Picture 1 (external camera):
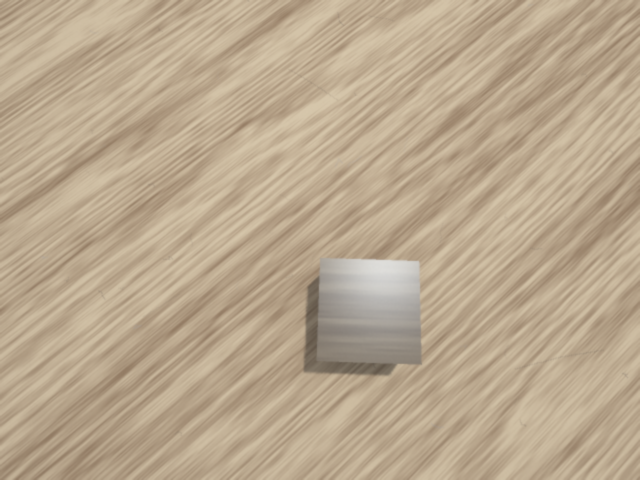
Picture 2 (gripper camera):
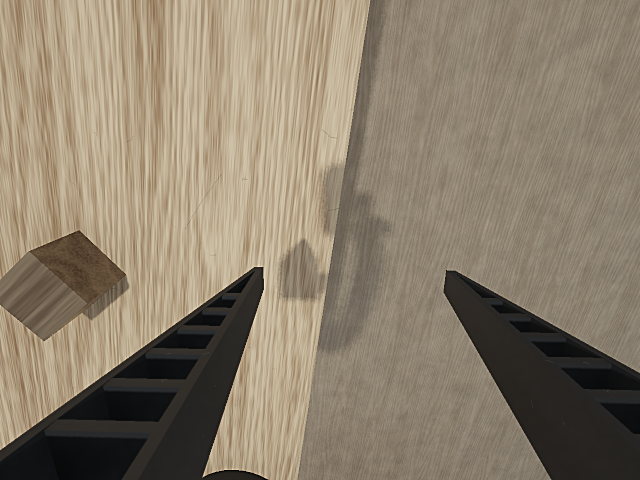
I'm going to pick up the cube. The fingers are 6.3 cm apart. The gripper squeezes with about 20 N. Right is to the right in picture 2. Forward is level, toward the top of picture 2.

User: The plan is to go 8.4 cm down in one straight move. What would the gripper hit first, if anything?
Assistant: Nothing
